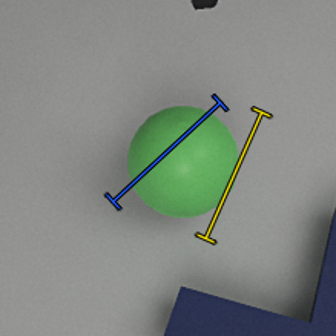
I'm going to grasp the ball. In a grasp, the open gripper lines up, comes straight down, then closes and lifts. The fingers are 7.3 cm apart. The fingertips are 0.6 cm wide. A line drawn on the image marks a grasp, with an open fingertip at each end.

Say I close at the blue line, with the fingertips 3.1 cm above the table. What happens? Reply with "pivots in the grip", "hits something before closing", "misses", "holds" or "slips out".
holds
